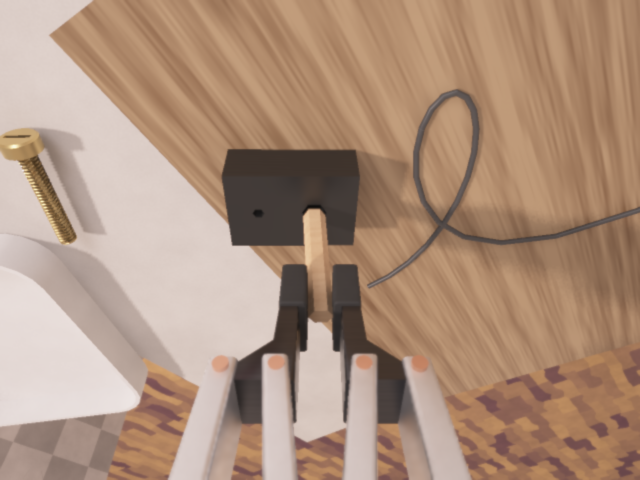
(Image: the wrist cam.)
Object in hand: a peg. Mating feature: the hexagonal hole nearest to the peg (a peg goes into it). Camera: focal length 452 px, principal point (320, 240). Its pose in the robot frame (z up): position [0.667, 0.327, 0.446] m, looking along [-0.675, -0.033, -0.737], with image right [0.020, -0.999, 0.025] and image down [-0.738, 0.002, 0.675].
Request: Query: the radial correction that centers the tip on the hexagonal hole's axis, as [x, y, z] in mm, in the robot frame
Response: [-0.7, 0.0, 0.0]

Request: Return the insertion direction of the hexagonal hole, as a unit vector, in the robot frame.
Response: [0.00, 0.00, -1.00]

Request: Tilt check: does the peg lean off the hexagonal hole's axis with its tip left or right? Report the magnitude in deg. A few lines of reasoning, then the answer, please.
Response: Tip at (314, 216)
30 mm back along its center line: (318, 274)
If it were straight, that would be at (315, 267)
The difference has a component of 2.4 px right
At about 2.69 px/mm, that's 2.4 / 2.69 = 0.9 mm
Its tail end leans asin(0.9 / 30) = 2° that way, so its tip points left
Final answer: Left, 2°

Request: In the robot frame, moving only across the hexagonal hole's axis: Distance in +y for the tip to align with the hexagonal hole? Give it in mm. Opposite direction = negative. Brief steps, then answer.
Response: Move right ≈ 0.0 mm, along [0.03, -1.00, 0.00]
Move away from the camera ≈ 0.7 mm, along [-1.00, -0.03, 0.00]
y: 0.0 × -1.0 + 0.7 × -0.03 = 0.0 mm
Final answer: 0.0

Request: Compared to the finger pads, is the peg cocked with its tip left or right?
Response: Left

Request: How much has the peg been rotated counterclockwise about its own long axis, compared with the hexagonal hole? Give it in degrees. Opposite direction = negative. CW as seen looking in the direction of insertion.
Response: 1

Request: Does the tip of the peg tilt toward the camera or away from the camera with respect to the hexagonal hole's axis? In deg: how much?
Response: Toward, 7°

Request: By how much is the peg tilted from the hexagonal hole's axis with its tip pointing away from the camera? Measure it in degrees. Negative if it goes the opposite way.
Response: -7

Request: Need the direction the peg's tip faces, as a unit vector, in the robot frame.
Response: [0.13, 0.03, -0.99]

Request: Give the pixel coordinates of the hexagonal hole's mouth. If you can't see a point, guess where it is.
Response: (314, 213)

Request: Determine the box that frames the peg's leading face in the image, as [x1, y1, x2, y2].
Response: [304, 209, 324, 222]

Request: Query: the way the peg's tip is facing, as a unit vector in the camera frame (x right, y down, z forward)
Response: [-0.06, -0.76, 0.65]

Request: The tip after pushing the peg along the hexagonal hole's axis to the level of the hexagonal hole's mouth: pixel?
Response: (314, 212)
